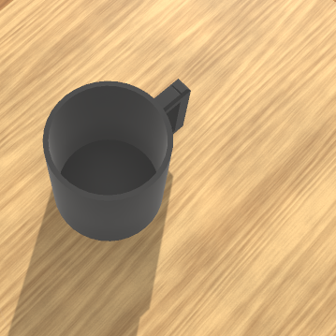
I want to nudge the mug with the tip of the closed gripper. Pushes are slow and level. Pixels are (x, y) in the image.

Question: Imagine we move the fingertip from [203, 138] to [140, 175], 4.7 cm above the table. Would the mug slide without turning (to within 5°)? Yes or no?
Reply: No
